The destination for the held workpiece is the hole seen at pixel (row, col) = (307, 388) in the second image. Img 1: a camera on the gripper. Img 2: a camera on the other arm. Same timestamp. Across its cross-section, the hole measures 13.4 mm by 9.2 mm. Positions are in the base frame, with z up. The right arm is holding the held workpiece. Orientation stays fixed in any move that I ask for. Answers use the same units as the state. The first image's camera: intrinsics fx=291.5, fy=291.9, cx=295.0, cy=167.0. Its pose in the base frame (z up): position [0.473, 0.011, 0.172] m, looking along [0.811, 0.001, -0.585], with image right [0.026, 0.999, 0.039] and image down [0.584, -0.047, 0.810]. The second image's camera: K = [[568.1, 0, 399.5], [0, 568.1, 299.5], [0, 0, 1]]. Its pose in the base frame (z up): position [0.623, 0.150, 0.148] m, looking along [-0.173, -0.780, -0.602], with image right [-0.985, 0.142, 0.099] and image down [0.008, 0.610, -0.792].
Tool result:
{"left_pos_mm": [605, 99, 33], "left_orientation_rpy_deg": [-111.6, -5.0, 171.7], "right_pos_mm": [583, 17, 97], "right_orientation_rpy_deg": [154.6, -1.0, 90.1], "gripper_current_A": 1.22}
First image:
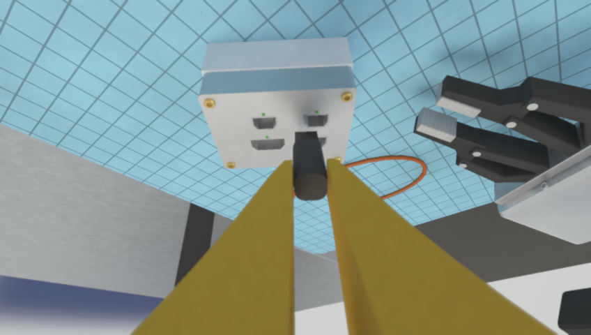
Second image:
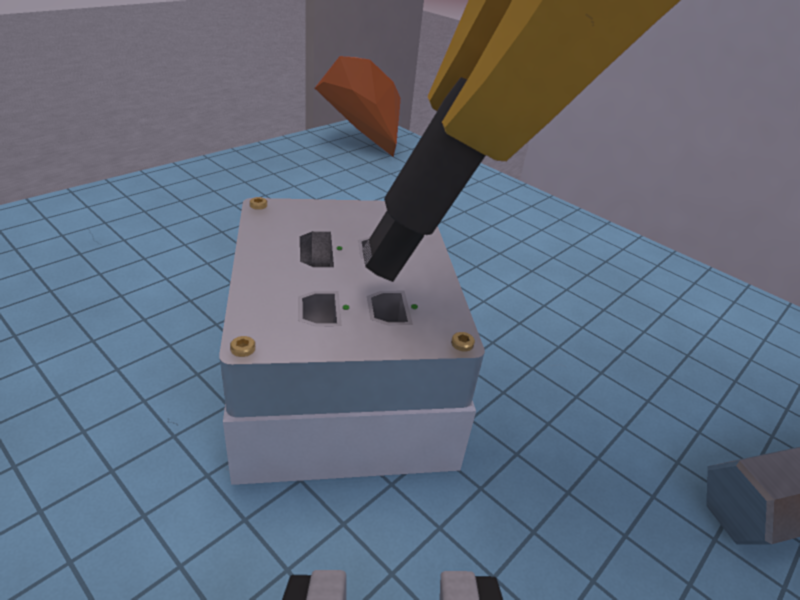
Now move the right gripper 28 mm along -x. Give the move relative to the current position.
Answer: [-28, 0, 0]
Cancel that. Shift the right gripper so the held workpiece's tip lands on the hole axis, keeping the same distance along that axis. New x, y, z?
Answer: [580, 24, 97]
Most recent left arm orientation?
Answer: [-111.6, -5.0, 171.7]
